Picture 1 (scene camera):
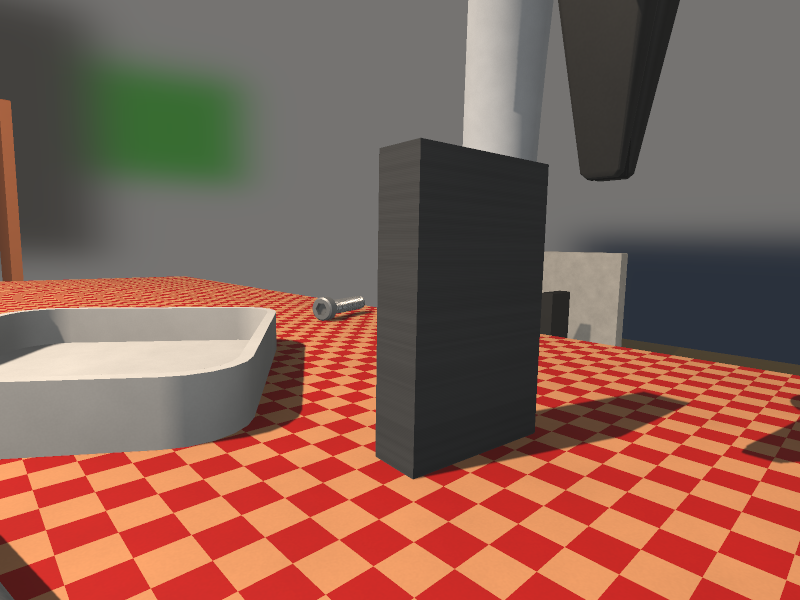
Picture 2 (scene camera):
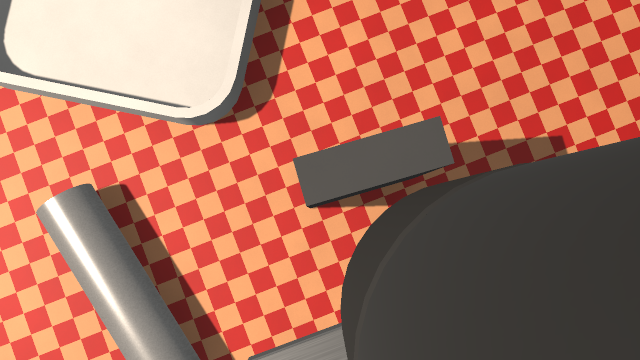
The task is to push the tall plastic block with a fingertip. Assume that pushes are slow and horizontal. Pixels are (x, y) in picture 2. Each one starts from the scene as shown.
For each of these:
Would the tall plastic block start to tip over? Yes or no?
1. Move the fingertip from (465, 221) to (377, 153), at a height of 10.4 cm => Yes
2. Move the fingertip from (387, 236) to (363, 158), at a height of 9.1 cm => Yes
